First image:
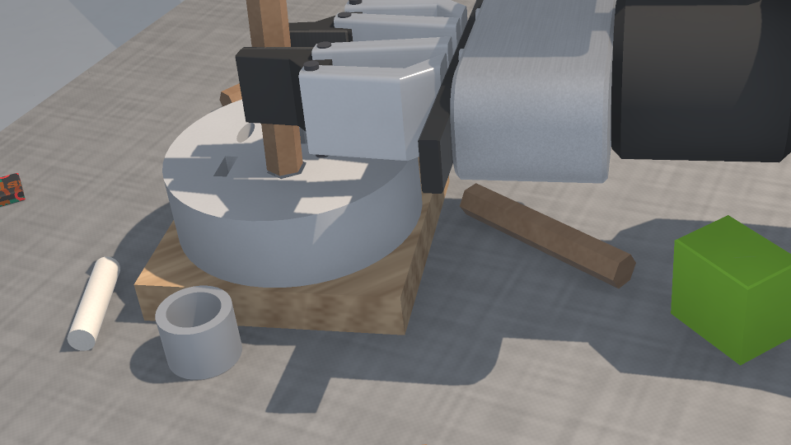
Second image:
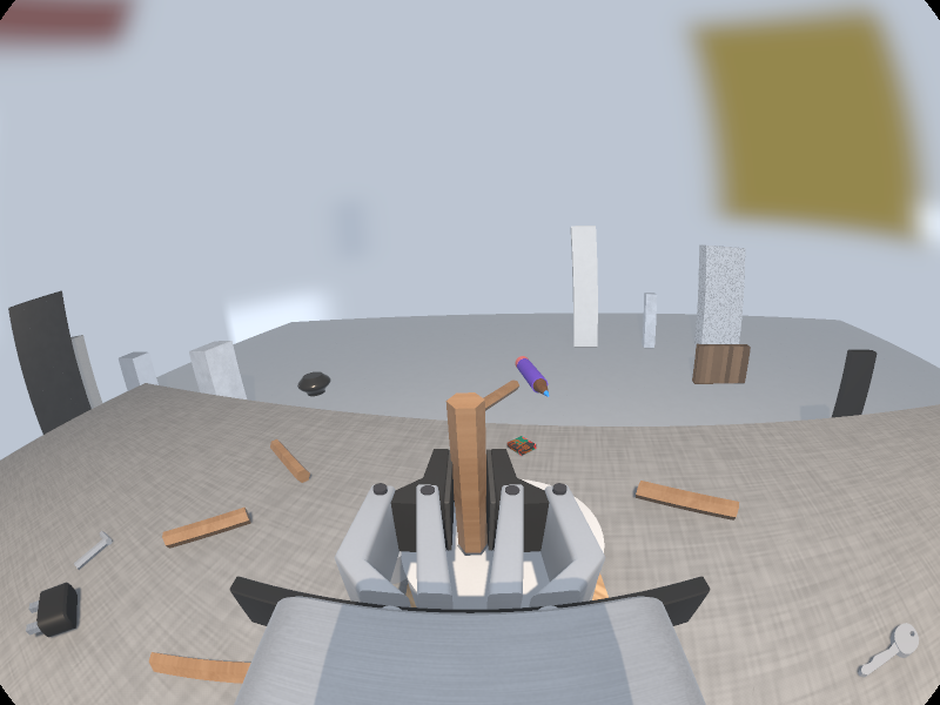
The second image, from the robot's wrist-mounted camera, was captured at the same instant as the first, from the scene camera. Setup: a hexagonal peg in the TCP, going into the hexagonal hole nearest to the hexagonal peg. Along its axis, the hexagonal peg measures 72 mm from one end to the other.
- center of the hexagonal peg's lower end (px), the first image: (284, 166)
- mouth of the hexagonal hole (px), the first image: (286, 167)
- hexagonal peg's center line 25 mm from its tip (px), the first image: (277, 101)
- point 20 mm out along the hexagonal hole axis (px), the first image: (277, 117)
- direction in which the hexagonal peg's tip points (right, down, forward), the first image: [0.04, 0.84, 0.55]
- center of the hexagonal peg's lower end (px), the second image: (473, 543)
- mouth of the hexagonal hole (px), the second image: (473, 545)
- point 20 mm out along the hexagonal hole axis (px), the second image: (469, 513)
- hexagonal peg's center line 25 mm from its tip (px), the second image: (470, 504)
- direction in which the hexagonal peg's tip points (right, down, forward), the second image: [0.04, 0.94, 0.34]
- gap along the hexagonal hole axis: 0.5 mm
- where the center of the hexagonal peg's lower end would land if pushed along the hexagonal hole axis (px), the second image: (473, 544)
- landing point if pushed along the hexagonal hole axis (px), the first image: (285, 167)
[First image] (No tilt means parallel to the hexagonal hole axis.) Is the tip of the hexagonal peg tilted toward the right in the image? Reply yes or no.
no
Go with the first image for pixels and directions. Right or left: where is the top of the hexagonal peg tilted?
right
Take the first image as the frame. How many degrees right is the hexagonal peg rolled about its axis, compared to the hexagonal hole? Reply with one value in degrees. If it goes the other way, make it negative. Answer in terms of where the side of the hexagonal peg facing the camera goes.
0
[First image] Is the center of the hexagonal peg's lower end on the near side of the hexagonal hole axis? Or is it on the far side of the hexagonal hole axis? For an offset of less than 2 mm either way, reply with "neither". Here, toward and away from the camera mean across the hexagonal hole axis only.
neither
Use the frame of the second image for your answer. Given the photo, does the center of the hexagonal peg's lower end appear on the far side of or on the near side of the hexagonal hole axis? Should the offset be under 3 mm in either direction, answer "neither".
neither
